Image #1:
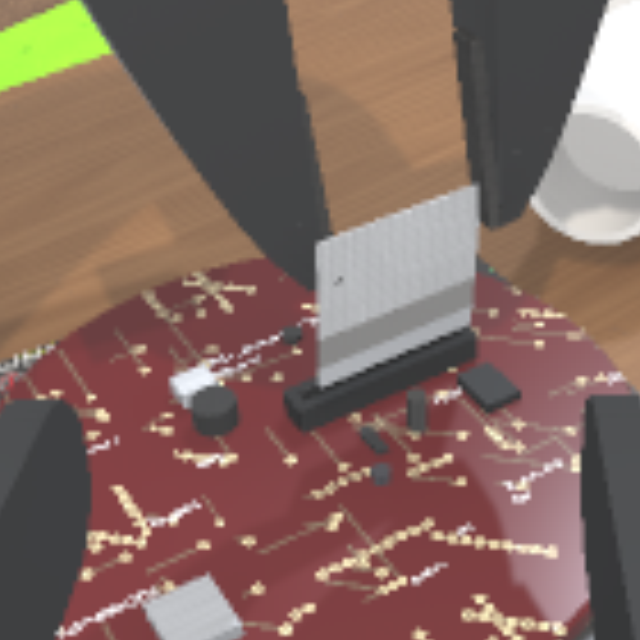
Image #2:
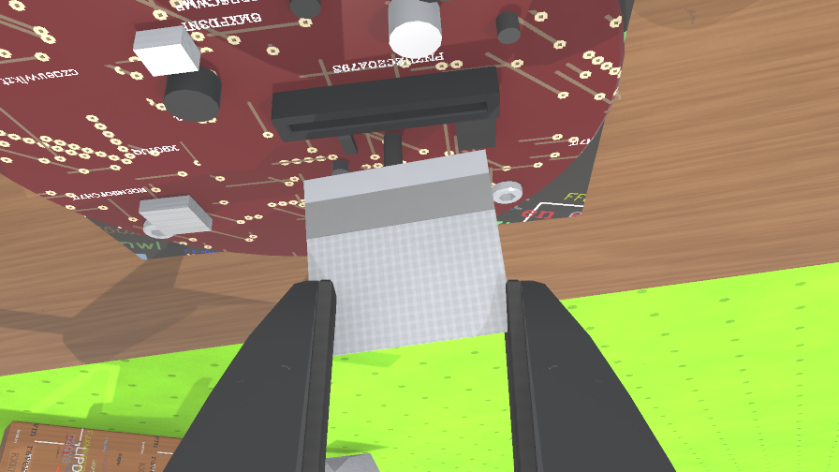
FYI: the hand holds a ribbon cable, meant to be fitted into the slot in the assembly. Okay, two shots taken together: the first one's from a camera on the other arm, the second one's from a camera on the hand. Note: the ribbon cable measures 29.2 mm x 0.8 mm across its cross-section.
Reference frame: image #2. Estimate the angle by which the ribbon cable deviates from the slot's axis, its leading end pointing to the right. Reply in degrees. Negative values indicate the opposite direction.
-3
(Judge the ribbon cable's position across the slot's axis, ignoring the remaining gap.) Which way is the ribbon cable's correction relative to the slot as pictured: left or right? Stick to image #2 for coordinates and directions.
Left
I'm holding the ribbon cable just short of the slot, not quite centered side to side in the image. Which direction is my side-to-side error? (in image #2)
Rightward.
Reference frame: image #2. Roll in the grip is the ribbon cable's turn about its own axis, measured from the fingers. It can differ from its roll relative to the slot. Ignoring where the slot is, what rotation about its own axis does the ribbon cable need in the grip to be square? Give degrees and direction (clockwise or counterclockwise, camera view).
9° clockwise
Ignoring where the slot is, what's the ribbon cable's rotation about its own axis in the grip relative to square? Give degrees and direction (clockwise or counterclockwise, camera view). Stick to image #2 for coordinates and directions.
9° counterclockwise
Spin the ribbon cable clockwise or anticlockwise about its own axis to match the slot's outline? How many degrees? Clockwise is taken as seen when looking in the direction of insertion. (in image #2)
clockwise, 3°
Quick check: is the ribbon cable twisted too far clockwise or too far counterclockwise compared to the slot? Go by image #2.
counterclockwise
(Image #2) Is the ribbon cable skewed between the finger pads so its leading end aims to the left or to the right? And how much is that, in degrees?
left, 6°
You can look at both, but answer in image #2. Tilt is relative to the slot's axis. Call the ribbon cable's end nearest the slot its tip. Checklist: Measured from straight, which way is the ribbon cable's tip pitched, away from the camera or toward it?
The tip is pitched 5° toward the camera.
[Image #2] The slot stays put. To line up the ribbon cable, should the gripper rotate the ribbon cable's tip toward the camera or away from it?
Rotate the tip 5° away from the camera.
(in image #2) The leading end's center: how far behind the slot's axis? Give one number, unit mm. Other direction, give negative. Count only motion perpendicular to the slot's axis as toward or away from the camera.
+5.1
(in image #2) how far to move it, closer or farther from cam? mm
closer, 5.1 mm
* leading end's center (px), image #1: (396, 353)
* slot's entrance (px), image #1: (382, 362)
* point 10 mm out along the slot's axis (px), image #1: (378, 315)
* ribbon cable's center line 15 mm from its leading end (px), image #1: (399, 282)
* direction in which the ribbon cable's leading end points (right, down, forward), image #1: [-0.05, 0.72, 0.70]
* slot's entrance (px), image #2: (386, 118)
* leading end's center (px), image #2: (393, 166)
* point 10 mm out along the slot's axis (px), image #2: (388, 174)
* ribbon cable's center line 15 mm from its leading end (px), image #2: (402, 255)
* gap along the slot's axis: 5.5 mm
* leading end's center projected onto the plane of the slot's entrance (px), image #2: (392, 137)
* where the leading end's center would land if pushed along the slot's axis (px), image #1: (398, 378)
